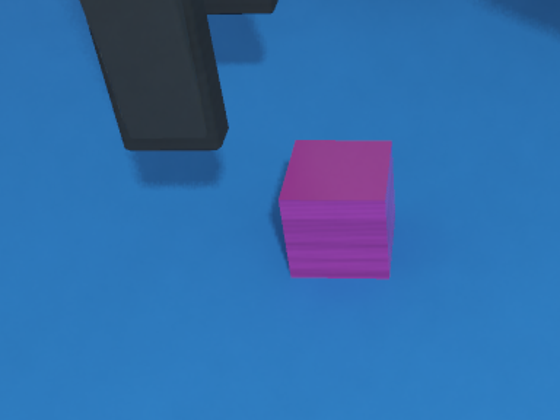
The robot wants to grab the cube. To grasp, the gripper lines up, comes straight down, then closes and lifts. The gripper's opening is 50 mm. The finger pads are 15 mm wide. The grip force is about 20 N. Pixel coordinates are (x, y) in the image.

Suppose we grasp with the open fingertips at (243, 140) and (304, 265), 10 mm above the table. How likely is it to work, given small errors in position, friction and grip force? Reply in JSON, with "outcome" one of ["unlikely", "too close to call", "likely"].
{"outcome": "too close to call"}
